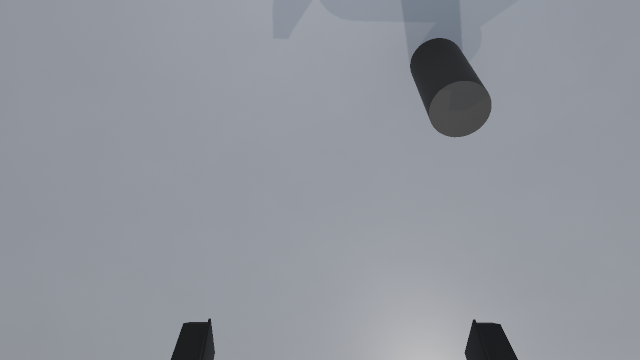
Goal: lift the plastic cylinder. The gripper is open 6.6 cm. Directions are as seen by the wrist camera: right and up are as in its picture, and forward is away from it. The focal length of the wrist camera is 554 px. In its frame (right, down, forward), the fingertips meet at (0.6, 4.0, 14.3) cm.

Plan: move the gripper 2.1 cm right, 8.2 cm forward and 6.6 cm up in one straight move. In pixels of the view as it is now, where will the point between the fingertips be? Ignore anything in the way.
(384, 116)

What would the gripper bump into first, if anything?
The plastic cylinder

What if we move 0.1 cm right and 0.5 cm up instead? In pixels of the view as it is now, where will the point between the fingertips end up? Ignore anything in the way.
(345, 316)

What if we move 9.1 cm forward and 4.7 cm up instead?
(333, 164)
